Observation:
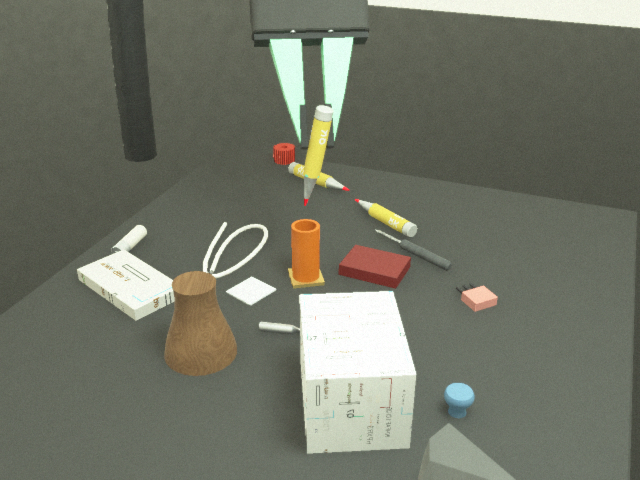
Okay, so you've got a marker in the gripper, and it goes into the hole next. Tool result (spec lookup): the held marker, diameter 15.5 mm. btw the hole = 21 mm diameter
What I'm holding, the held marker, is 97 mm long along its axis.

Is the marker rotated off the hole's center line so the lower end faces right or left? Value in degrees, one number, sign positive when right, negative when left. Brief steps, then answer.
Lower end at x=304, y=205
50 mm back along its center line: x=314, y=157
If it were straight, that would be at x=304, y=156
The difference has a component of 10.5 px right
At about 1.1 px/mm, that's 10.5 / 1.1 = 9.5 mm
Its rear end leans asin(9.5 / 50) = 11° that way, so its lower end points left
So: -11
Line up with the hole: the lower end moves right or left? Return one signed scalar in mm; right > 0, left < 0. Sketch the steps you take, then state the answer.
Lower end at x=304, y=205, hole at x=305, y=225
Gap along the axis ≈ 20.6 mm
Pushed straight in, it lands at x=305, y=224
Its miss has a component of 0.4 px left
Scale that way ≈ 1.05 px/mm
Offset = 0.4 / 1.05 = 0.4 mm
So: 0.4
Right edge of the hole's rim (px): x=316, y=225
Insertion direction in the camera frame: [0.00, 0.87, 0.50]
